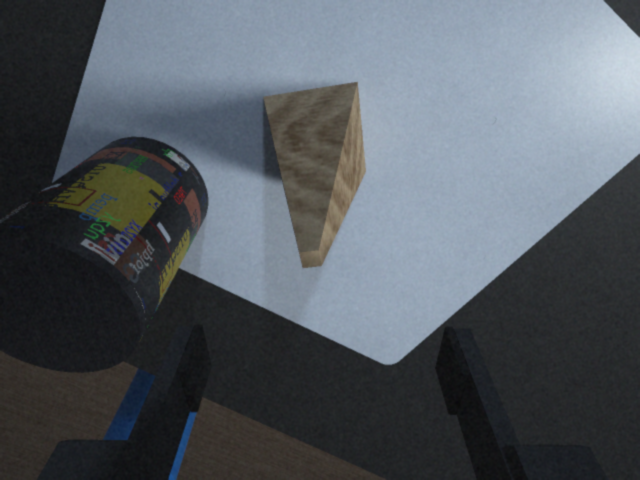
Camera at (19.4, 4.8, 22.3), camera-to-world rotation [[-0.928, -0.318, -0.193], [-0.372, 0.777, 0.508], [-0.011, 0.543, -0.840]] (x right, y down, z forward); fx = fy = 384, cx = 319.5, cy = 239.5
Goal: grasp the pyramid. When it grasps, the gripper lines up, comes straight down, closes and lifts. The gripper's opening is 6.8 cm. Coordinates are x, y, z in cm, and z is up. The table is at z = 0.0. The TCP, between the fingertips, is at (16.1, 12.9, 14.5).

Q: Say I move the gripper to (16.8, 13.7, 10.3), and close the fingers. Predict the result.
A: The fingers miss it, and close on air.

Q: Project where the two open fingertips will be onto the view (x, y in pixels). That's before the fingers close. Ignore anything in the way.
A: (214, 269) and (387, 270)

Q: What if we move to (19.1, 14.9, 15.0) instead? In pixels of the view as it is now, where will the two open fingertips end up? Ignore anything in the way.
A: (88, 374) and (320, 376)

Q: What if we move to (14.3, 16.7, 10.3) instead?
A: (254, 337) and (407, 339)
